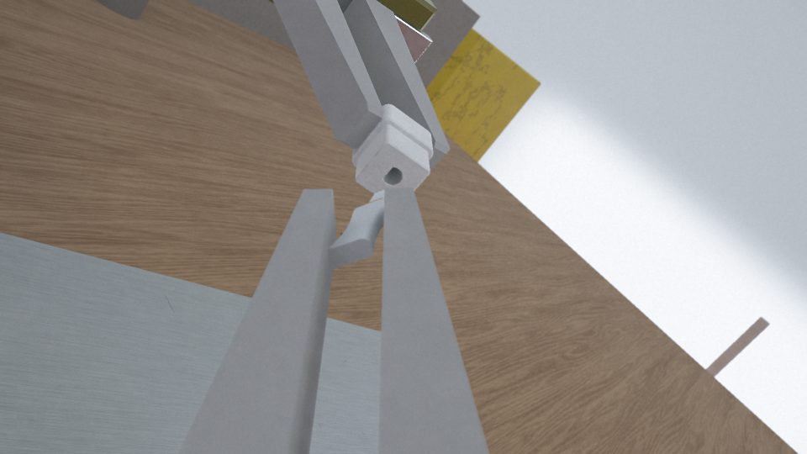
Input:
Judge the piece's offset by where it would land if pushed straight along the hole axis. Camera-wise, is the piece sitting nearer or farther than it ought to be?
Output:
nearer
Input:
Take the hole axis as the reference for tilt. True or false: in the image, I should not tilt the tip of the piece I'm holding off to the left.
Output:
False
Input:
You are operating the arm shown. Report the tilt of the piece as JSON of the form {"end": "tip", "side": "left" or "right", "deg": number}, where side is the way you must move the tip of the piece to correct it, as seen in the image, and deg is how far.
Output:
{"end": "tip", "side": "left", "deg": 11}
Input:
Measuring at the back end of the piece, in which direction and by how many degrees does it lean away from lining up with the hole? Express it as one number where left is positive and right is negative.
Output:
+11°
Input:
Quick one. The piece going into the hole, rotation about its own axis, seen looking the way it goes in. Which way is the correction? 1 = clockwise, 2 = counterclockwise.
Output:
2
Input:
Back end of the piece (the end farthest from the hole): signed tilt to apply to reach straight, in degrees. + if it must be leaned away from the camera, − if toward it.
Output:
9°
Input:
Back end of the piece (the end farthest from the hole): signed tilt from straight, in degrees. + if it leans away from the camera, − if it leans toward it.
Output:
-9°
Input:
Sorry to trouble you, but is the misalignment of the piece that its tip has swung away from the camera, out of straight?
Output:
Yes
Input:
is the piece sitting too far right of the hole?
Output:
no
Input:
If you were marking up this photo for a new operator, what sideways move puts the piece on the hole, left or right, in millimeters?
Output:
Right, 2 mm
